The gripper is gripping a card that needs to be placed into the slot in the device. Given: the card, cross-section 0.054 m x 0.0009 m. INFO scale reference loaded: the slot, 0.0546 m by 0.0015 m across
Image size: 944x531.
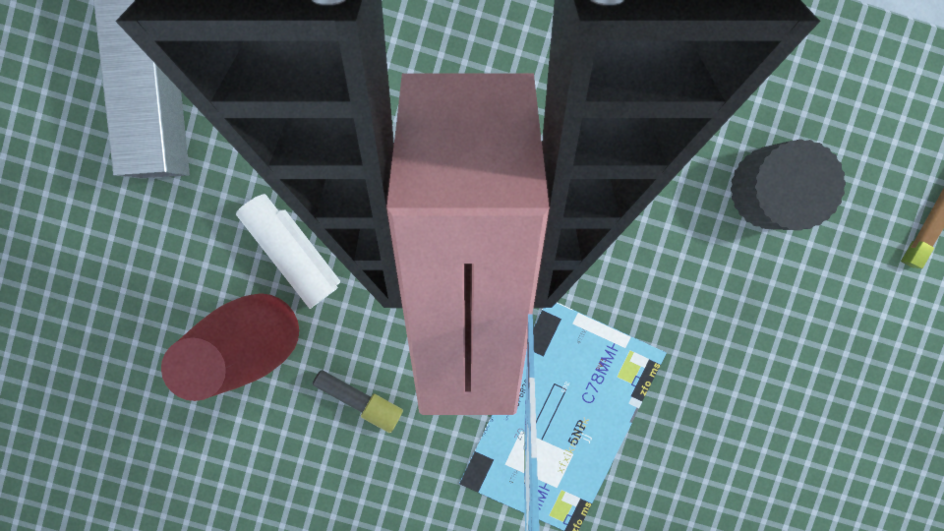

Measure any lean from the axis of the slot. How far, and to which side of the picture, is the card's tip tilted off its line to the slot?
3° to the right

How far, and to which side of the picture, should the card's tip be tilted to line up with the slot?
3° to the left

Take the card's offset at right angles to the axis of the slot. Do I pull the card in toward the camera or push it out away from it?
Pull it in toward the camera, 15 mm.

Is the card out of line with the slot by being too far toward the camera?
No

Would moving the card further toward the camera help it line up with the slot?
Yes

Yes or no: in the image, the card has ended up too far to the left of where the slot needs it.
No

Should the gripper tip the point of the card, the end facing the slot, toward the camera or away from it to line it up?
Toward the camera

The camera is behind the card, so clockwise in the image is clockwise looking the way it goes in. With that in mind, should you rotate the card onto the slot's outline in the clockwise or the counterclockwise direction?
Rotate it in the clockwise direction.

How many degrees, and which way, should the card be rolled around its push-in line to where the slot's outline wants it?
3° clockwise.

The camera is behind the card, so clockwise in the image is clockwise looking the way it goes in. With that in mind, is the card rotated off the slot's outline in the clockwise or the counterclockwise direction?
It's rotated off in the counterclockwise direction.
